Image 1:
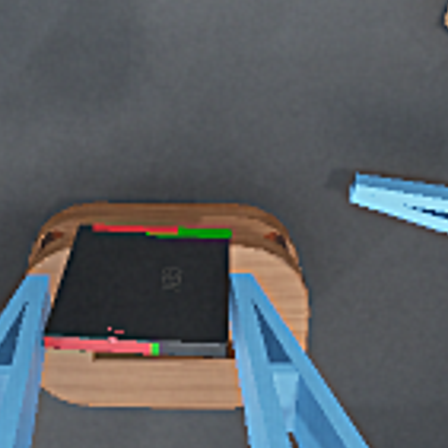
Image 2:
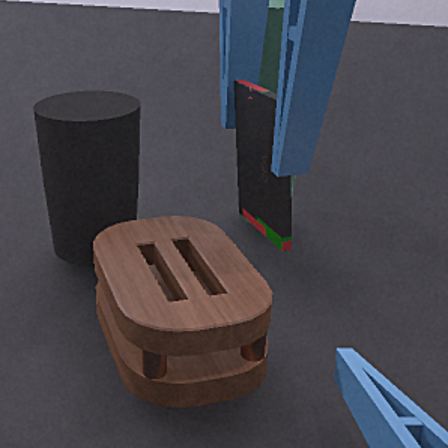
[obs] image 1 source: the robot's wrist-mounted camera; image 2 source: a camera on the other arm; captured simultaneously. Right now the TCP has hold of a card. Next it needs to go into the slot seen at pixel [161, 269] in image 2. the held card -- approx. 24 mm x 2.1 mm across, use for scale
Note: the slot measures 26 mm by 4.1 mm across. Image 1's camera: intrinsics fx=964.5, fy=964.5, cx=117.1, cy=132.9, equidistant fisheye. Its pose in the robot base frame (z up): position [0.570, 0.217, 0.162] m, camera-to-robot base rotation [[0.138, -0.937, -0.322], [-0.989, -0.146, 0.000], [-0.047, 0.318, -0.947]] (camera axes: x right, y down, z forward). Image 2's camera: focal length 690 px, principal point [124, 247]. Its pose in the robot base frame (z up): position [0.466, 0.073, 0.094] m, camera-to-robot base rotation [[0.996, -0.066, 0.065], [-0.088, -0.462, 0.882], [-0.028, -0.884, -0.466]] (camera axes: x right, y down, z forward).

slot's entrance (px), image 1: [169, 350]
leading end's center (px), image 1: [154, 232]
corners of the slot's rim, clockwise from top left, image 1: [94, 339], [245, 341], [244, 361], [95, 359]
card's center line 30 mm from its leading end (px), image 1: [135, 339]
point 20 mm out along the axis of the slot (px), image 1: [169, 417]
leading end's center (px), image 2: [263, 230]
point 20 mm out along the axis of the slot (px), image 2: [160, 184]
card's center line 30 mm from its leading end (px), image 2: [260, 98]
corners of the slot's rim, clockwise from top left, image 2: [137, 244], [154, 241], [188, 298], [169, 300]
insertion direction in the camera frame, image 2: [0.03, 0.88, 0.47]
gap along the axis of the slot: 5 mm
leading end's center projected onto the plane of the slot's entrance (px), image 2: [262, 248]
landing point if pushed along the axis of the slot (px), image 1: [155, 220]

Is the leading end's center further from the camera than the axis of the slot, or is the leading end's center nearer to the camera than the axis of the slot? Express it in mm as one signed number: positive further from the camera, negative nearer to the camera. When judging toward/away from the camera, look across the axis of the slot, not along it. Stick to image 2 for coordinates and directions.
11

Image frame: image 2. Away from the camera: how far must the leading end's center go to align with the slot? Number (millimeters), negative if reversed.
-11

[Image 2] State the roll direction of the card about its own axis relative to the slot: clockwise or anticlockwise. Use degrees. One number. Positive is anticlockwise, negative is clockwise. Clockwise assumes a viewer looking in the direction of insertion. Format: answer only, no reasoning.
0

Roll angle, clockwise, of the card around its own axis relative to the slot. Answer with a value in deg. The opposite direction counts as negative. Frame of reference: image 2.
0

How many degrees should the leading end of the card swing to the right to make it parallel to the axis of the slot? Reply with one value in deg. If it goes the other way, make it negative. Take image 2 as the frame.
-5

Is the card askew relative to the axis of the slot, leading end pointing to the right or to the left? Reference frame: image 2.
right

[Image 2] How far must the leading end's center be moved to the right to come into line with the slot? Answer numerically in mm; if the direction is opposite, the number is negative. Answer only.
-22

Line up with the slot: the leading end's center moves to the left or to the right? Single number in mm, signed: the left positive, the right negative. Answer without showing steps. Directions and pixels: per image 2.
22

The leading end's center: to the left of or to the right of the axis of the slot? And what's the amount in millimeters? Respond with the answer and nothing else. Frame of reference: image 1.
left, 3 mm

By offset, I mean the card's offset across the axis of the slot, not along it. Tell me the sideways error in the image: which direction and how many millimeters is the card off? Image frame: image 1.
Left, 3 mm
